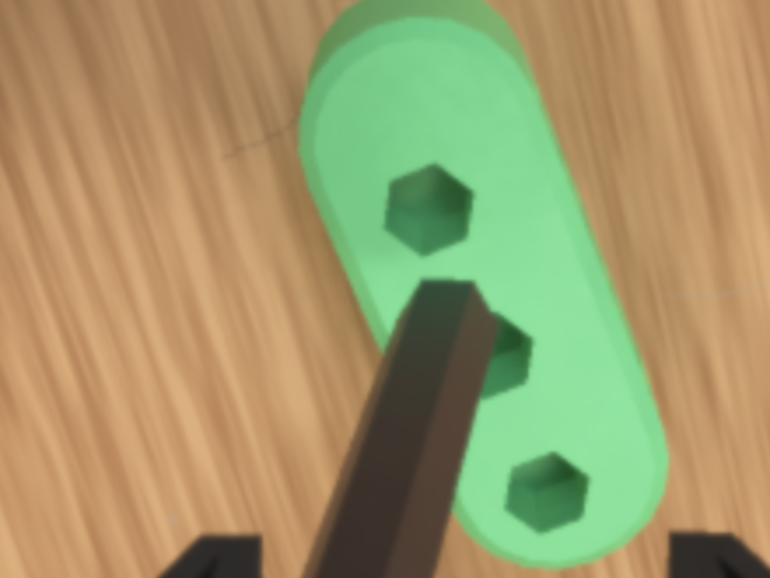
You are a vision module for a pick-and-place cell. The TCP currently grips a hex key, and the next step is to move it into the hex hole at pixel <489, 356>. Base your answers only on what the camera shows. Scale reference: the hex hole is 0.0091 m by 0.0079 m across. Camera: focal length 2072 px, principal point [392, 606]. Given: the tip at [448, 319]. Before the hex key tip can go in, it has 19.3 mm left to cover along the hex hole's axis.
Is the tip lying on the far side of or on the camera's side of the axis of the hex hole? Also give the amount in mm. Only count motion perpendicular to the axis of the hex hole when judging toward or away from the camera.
11 mm to the camera's side
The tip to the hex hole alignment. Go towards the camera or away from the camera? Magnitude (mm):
11 mm away
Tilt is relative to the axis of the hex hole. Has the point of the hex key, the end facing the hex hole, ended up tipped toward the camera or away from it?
Toward the camera
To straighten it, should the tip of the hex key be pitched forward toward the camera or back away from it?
The tip should be pitched back away from the camera.
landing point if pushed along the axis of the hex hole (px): [444, 252]
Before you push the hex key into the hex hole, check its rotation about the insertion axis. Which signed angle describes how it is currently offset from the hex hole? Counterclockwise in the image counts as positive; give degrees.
-22°
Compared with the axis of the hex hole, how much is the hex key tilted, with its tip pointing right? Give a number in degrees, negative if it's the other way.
8
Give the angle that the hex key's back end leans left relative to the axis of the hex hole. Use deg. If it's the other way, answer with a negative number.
8
